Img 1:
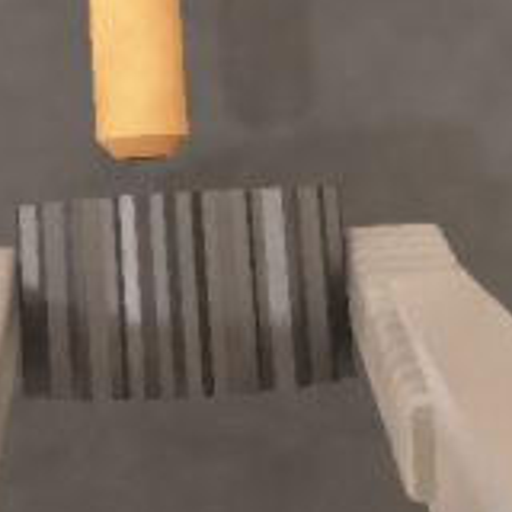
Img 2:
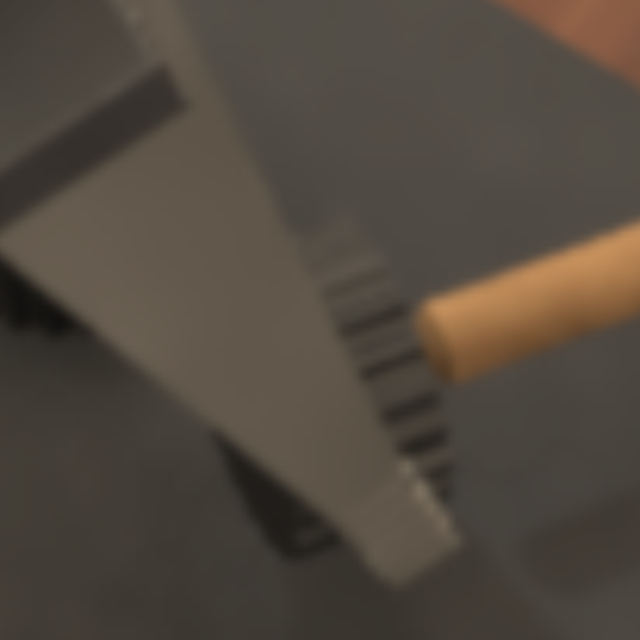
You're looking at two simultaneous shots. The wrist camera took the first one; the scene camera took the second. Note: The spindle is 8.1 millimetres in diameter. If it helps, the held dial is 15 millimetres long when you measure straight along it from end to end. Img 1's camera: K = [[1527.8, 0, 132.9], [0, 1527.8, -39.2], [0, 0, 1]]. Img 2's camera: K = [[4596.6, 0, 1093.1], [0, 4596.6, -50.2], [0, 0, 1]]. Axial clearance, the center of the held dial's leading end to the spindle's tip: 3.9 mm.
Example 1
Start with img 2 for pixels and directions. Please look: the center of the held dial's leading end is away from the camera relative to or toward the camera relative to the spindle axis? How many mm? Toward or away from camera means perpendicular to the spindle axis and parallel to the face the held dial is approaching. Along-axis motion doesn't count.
Toward, 4 mm

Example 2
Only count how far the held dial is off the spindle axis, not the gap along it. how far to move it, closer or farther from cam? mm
farther, 4 mm

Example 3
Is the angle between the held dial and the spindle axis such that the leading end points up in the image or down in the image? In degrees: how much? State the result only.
0 degrees

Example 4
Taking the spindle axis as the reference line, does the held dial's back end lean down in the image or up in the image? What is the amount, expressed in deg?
0 degrees
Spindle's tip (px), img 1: [143, 158]
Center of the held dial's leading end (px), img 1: [176, 199]
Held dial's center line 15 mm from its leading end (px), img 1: [187, 377]
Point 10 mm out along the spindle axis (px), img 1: [149, 272]
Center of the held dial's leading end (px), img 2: [391, 361]
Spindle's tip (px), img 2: [420, 351]
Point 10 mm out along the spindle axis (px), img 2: [323, 388]
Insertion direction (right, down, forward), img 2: [0.86, -0.31, 0.39]
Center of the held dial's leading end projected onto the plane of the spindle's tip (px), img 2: [430, 347]
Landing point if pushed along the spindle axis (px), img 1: [173, 154]

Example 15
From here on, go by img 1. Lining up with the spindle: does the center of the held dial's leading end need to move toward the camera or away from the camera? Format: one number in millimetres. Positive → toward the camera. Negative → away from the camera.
-3

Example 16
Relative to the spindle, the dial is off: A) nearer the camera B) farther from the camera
A
